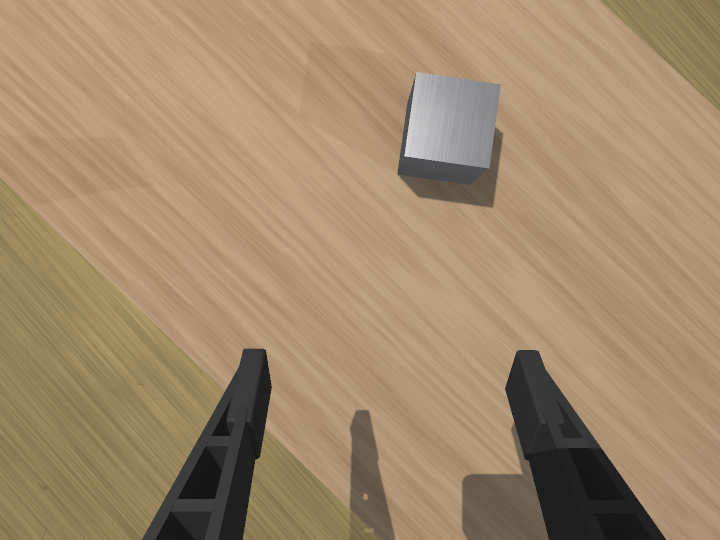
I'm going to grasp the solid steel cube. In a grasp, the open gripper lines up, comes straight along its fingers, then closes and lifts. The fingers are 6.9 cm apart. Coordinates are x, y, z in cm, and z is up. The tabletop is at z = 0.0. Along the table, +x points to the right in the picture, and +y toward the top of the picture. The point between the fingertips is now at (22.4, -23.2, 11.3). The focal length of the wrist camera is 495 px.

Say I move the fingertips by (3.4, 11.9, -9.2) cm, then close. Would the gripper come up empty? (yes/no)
no

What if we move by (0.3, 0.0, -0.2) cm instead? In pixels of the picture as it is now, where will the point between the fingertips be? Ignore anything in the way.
(400, 367)

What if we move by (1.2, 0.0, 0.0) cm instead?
(430, 369)
